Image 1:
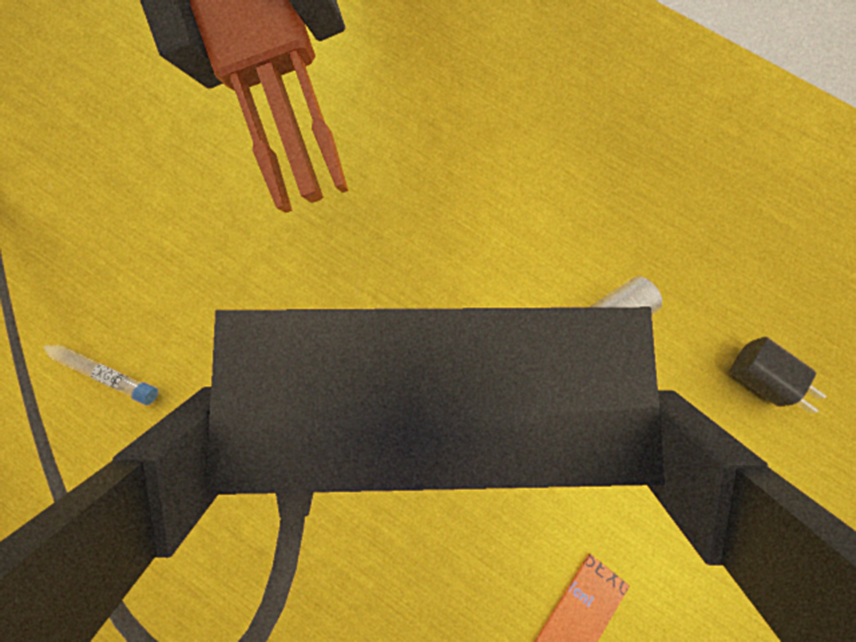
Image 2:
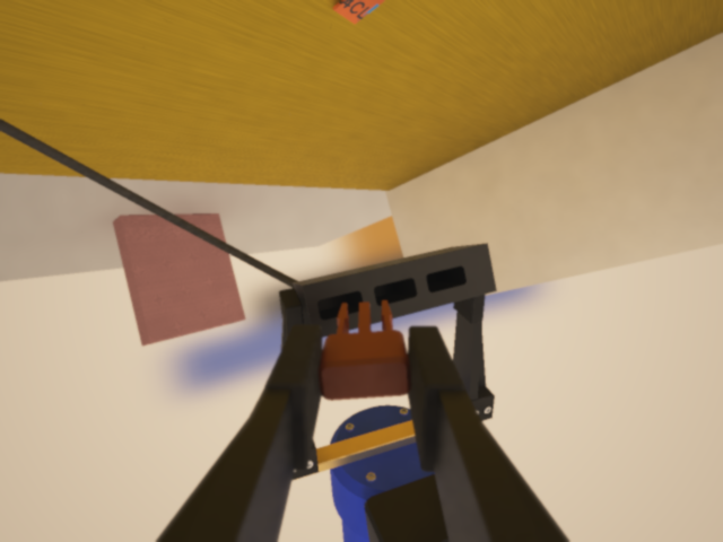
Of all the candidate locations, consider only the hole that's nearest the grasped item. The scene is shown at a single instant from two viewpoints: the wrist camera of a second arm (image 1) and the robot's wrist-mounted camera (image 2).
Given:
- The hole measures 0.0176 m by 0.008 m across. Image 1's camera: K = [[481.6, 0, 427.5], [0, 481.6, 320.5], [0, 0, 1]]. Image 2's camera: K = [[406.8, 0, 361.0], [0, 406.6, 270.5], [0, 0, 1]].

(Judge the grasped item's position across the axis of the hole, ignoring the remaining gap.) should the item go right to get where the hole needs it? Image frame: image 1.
no
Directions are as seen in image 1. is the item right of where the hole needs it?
yes
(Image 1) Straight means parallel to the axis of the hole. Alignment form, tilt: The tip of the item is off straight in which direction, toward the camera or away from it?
The tip is off straight by 6° away from the camera.
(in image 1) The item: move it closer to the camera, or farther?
Farther
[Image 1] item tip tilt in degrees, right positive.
20
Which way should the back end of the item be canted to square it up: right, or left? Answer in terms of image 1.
It should be canted right.
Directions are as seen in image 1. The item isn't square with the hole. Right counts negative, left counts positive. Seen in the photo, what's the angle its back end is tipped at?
20°
